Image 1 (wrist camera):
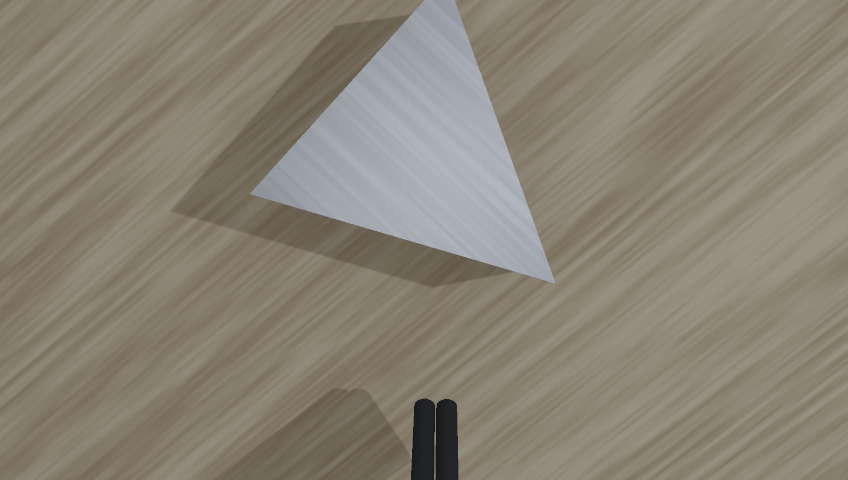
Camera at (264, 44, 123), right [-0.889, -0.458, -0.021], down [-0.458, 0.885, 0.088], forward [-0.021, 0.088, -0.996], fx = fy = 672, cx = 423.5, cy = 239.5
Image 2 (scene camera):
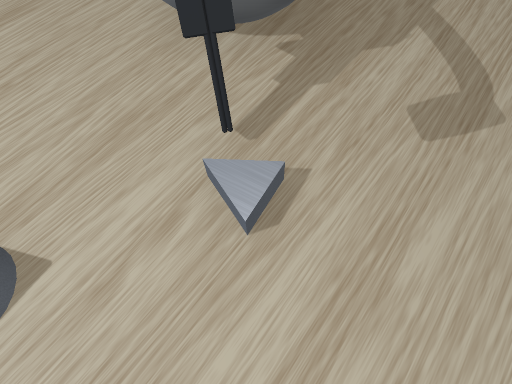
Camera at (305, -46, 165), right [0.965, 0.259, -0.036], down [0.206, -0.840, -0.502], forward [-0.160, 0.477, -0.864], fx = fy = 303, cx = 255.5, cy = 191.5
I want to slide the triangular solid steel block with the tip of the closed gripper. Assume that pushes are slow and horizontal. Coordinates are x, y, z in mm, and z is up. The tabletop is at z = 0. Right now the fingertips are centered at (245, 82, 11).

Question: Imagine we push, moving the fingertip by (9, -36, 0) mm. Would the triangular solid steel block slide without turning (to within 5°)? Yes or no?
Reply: No

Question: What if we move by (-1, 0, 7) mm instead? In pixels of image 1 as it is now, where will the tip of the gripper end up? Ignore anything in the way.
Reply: (438, 450)
